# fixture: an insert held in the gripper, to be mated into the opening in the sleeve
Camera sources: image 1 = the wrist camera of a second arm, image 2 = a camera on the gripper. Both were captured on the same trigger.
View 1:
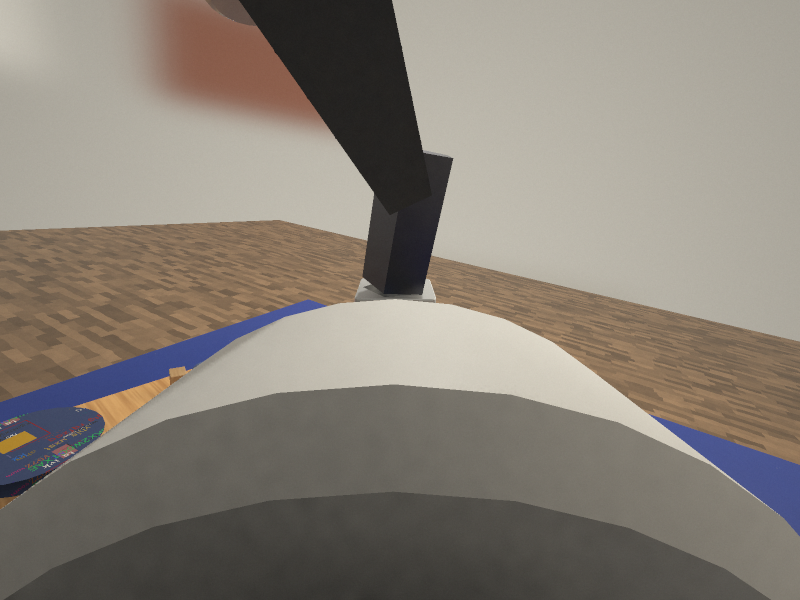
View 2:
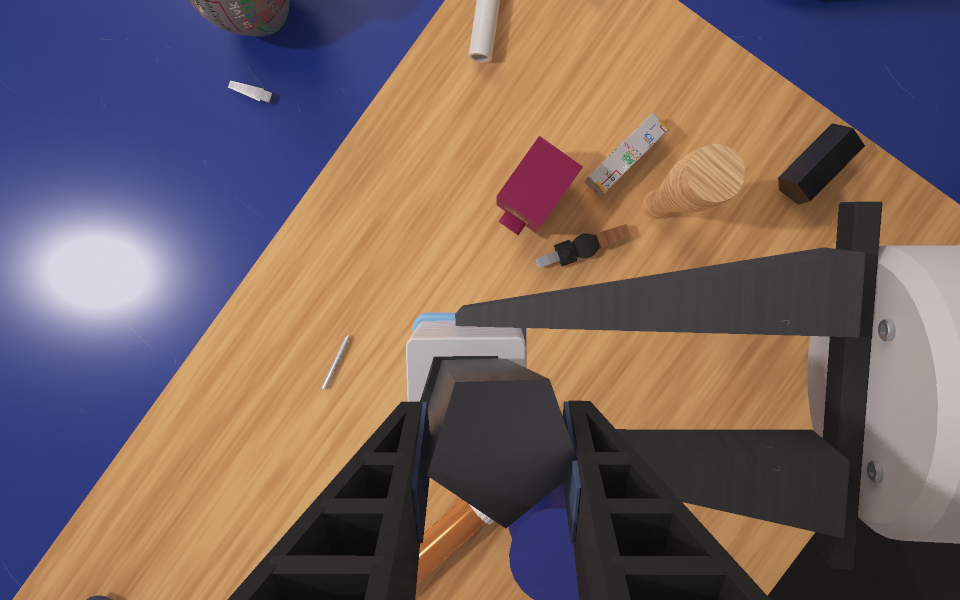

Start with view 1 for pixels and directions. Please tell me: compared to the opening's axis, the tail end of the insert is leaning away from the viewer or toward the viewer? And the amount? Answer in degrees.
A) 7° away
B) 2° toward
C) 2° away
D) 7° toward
D

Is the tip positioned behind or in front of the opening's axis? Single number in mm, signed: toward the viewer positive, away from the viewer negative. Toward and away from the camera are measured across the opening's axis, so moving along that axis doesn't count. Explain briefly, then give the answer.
View 1: tip at (394, 282), opening at (395, 287)
View 2: tip at (475, 403), opening at (466, 398)
Let g be the gap along the axis, d the offset away from view 1's camera, and s the offset to the right in view 1
s ≈ -0.3 mm
In view 1 it looks 2.0 mm out along the axis: 0.96 g + 0.29 d = 2.0
In view 2 it looks 2.2 mm across the axis (right is positive): -0.99 d - 0.15 s = 2.2
Solving: g = 2.7 mm, d = -2.2 mm
=> 2.2

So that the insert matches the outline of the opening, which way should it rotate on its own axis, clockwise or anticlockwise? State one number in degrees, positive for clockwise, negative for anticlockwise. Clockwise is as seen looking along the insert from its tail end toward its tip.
0

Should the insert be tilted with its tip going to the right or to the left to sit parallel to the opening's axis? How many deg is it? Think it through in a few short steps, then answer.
Tip at (394, 282)
20 mm back along its center line: (404, 233)
If it were straight, that would be at (395, 231)
The difference has a component of 8.7 px to the right
At about 2.69 px/mm, that's 8.7 / 2.69 = 3.2 mm
Its tail end leans asin(3.2 / 20) = 9° that way, so its tip points to the left
=> right, 9°

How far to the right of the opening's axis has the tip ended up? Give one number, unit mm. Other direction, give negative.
-0.3
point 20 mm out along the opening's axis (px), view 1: (396, 237)
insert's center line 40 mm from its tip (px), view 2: (497, 436)
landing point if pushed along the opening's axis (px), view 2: (475, 399)
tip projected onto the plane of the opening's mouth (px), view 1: (394, 289)

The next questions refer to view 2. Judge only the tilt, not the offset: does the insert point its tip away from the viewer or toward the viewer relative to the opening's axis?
away

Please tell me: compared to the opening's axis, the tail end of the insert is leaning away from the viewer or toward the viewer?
toward
